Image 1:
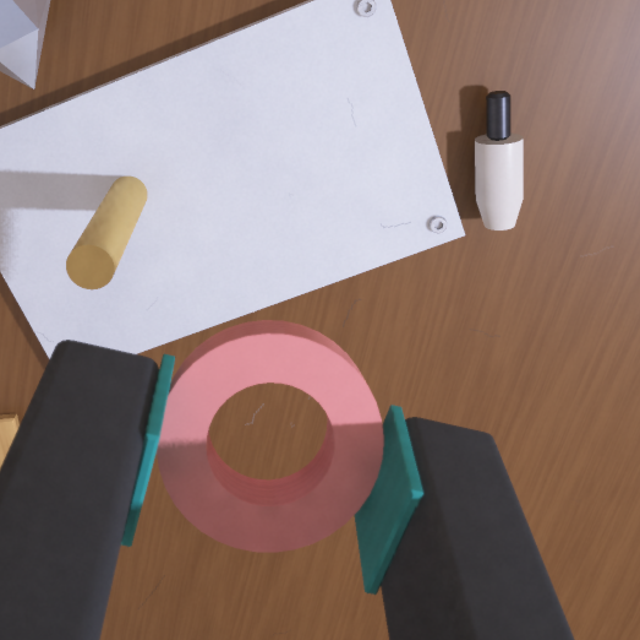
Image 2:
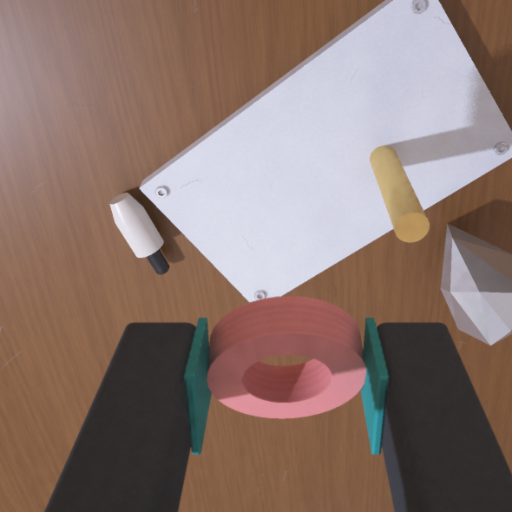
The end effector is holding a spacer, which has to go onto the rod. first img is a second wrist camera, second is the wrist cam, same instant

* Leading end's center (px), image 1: (267, 422)
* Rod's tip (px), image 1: (90, 267)
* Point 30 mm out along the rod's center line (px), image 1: (49, 344)
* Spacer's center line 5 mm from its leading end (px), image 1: (269, 436)
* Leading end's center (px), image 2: (285, 342)
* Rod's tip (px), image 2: (412, 227)
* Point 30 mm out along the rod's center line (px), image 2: (441, 298)
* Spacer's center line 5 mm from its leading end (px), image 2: (286, 364)
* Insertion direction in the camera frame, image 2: [-0.01, -0.50, 0.87]
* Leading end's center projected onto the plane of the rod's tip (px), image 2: (284, 235)
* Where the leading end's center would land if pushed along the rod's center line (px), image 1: (265, 298)
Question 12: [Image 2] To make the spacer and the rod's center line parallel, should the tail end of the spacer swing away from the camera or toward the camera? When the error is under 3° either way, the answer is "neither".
Toward
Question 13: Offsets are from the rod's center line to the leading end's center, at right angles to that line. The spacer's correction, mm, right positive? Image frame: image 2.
32.8 mm
